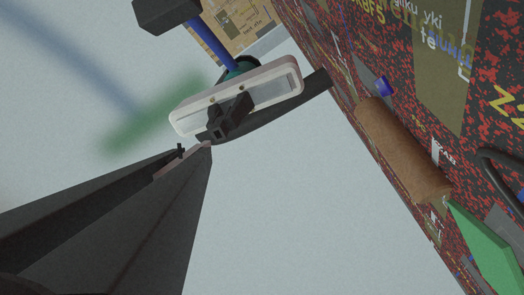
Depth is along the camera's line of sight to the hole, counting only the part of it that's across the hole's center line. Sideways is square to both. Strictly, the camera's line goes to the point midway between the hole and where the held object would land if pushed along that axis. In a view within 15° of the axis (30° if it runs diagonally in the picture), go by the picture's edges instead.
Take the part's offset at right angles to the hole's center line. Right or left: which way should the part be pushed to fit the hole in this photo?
It should be pushed to the right.

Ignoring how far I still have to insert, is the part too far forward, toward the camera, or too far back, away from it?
It's too far forward.

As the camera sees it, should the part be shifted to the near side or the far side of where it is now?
the far side
